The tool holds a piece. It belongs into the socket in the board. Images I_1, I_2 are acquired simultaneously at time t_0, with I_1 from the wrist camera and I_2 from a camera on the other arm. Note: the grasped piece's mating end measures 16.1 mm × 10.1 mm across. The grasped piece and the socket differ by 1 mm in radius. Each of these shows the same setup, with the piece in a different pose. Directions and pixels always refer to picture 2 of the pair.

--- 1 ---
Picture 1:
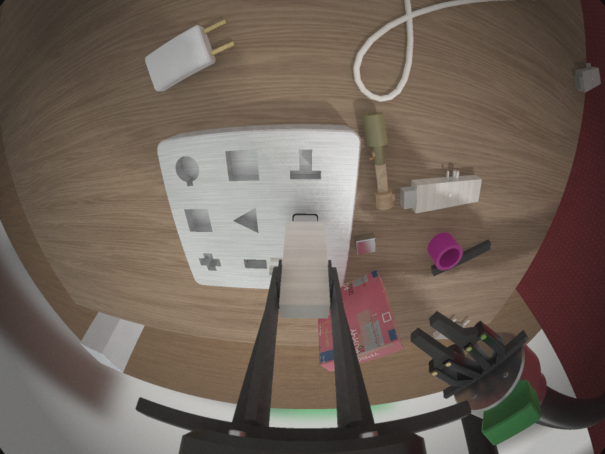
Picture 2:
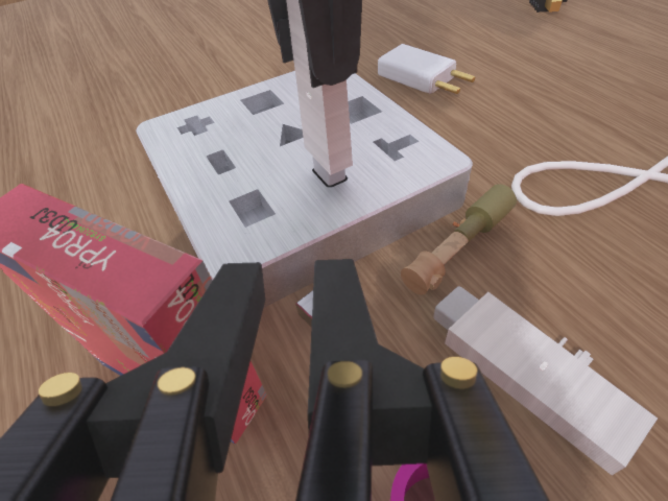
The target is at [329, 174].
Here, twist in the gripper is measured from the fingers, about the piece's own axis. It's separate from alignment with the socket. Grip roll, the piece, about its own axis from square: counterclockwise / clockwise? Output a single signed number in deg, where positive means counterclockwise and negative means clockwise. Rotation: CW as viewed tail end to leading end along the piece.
0
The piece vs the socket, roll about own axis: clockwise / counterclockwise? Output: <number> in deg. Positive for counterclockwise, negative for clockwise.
0
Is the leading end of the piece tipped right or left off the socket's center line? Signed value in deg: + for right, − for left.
0
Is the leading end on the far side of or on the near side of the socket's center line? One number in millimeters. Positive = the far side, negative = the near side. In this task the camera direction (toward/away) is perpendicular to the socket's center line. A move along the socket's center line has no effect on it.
0.0
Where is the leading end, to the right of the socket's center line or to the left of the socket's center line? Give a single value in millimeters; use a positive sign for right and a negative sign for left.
0.0
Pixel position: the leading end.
[329, 173]
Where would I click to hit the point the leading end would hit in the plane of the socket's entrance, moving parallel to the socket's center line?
[329, 174]
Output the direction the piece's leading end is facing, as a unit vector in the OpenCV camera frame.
[0.06, 0.65, 0.76]

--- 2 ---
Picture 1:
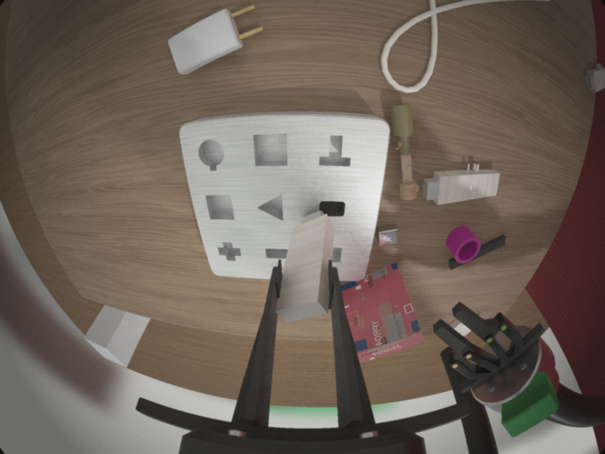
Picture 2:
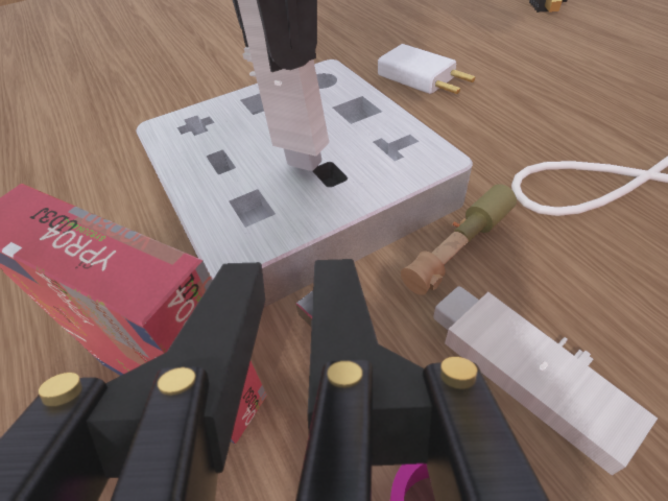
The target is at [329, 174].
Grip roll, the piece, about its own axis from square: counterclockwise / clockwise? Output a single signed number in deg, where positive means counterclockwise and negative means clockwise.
+30
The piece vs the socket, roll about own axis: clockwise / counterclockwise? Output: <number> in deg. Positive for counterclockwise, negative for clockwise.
+29
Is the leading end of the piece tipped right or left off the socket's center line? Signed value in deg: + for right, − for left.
+3
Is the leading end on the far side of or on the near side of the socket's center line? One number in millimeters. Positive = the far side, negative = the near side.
+8.1
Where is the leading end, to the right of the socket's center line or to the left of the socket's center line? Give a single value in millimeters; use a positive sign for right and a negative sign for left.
-11.5
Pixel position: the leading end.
[304, 162]
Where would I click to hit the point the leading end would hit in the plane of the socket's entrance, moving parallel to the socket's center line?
[305, 166]
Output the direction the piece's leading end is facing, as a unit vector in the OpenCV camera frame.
[0.12, 0.69, 0.71]

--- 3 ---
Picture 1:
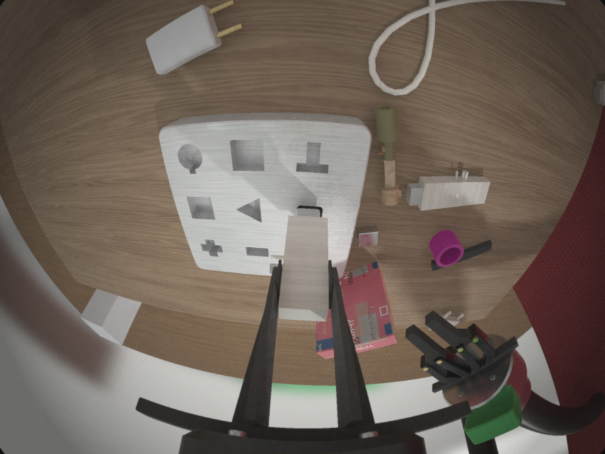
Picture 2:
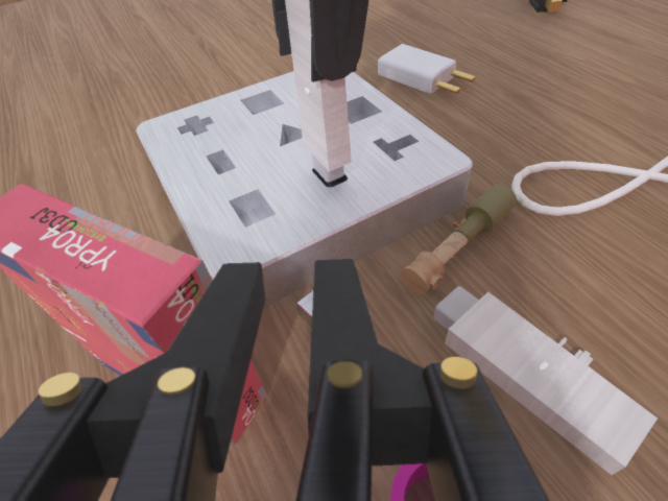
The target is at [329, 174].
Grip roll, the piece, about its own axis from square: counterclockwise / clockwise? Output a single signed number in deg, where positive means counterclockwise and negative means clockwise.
-2
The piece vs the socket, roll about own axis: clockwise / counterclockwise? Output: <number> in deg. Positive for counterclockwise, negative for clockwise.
0
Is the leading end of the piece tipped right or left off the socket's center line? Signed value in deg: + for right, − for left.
0
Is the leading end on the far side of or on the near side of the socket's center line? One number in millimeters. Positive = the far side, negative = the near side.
+0.9
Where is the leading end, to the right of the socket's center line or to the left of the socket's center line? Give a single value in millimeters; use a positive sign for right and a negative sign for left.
-0.5
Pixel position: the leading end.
[328, 170]
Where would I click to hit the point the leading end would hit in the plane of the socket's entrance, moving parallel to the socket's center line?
[328, 173]
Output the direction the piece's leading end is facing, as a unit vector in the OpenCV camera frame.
[0.06, 0.65, 0.75]

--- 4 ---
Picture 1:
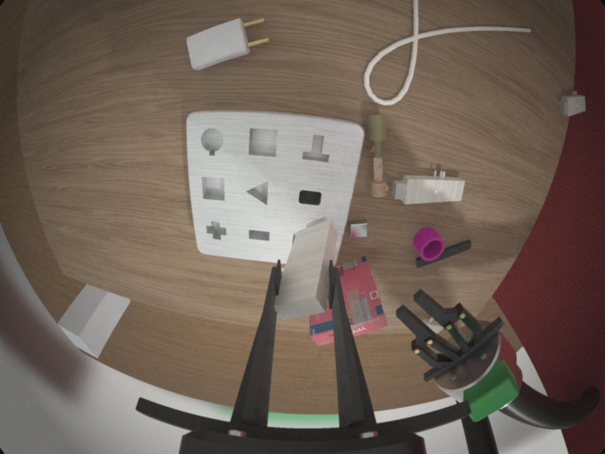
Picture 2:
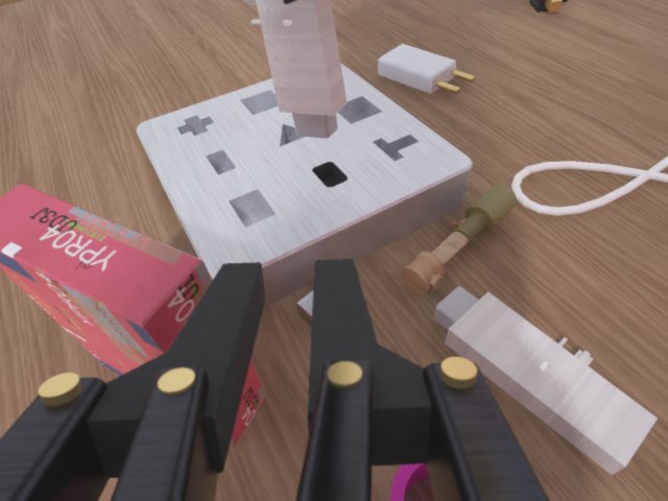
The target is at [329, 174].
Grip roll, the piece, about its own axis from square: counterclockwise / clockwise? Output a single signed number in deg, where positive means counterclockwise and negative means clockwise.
+27
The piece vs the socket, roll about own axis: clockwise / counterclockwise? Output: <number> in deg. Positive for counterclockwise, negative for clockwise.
+34
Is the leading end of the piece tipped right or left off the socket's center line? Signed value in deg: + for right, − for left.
+4
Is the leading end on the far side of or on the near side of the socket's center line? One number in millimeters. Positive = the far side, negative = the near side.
-9.3
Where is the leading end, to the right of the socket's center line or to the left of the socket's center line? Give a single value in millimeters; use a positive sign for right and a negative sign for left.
-3.5
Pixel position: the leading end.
[317, 131]
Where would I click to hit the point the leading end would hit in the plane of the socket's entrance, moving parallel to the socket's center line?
[323, 187]
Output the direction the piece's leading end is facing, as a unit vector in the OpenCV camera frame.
[0.14, 0.75, 0.64]

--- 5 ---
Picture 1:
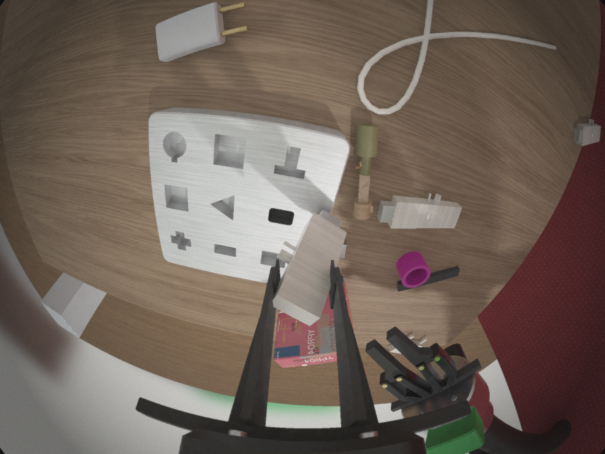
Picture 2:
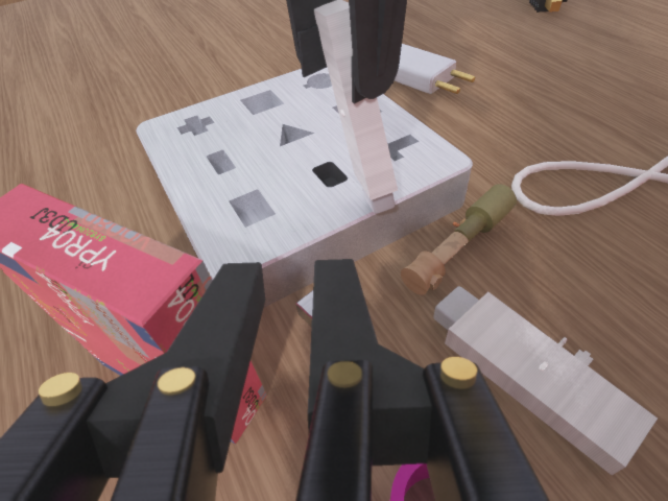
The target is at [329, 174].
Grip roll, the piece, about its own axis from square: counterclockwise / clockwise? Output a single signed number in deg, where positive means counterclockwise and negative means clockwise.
-27
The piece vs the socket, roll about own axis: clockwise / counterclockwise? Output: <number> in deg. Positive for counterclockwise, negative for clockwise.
-15
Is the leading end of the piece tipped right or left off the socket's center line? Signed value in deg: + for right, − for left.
+11
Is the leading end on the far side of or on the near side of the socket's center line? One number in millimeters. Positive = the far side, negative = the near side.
-25.5
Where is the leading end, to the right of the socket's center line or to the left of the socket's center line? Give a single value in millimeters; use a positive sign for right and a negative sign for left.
+22.6
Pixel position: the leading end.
[379, 202]
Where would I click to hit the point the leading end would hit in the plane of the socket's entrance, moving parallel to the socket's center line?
[379, 207]
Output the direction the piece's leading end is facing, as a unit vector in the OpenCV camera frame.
[0.25, 0.76, 0.60]
